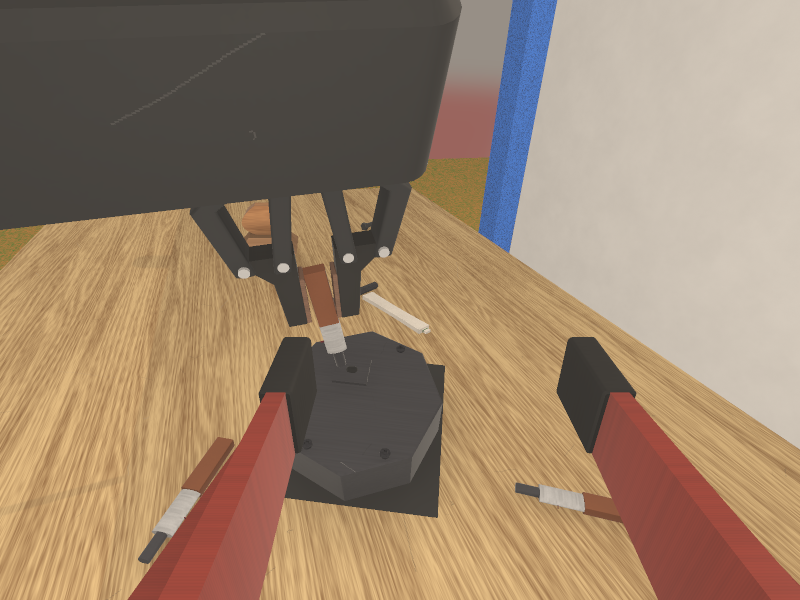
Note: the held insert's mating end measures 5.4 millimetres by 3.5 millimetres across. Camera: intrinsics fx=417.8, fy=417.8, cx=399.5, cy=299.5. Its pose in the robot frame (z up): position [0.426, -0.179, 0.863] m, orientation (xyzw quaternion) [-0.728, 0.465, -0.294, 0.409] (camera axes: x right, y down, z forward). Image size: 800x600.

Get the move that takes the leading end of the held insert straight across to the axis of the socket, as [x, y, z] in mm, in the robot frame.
[2.1, -5.0, 0.1]
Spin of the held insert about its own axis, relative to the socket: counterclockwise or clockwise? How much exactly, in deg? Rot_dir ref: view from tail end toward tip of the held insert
Unclear from this view: probably between 11° counterclockwise and 41° counterclockwise. I'd look again from closer, or from another side.
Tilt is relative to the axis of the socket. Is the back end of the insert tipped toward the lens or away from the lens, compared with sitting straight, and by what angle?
Away from the lens, 2°
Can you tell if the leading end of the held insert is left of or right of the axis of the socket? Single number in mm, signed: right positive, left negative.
-5.4
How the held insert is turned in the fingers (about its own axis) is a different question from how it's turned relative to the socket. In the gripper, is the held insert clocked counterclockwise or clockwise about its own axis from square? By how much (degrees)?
Can't tell exactly from this view: probably between 18° clockwise and 12° counterclockwise. I'd look again from closer, or from another side.
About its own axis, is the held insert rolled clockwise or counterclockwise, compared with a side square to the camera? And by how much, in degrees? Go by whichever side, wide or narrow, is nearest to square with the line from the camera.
Unclear from this view: somewhere between 22° clockwise and 8° counterclockwise. I'd look again from closer, or from another side.
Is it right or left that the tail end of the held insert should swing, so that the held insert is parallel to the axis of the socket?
right
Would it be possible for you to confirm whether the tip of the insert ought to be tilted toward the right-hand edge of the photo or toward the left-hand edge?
It ought to be tilted toward the left-hand edge.
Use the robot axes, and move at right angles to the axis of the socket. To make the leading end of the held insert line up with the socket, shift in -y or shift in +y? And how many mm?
-y, 5.0 mm
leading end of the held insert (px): (341,364)
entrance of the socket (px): (351,369)
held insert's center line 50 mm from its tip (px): (321,297)
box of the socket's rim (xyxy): [346, 366, 357, 372]
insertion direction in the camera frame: [-0.02, 0.72, 0.69]
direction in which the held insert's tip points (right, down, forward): [0.09, 0.73, 0.68]
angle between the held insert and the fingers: 6°
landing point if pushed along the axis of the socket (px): (342,369)
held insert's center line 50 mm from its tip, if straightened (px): (332,297)
